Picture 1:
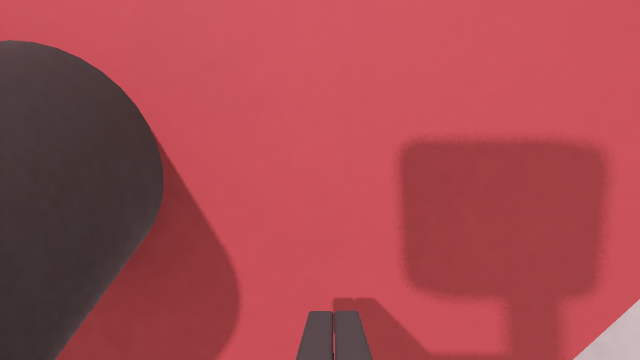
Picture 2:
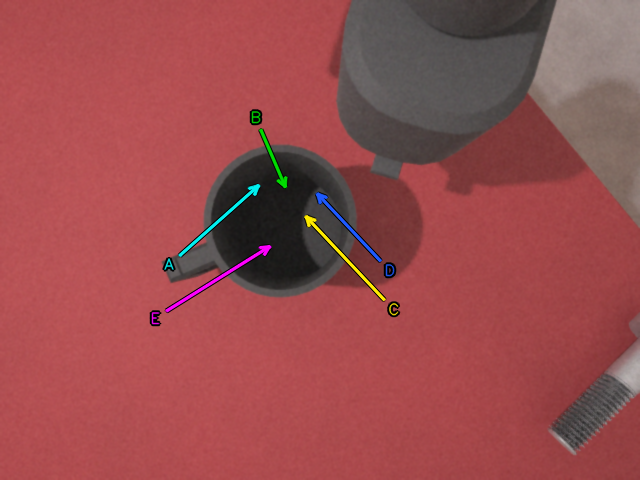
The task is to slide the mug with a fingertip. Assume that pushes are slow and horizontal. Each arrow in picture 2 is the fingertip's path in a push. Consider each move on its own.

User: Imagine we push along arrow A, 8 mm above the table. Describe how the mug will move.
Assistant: It slides, and turns clockwise by about 35° (seen from above).

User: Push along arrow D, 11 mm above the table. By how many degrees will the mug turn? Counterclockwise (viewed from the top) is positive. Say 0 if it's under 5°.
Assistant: 34

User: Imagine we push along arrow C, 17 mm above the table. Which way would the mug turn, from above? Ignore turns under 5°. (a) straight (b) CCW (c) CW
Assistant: b

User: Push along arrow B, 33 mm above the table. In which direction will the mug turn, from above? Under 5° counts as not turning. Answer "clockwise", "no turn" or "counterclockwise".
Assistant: clockwise
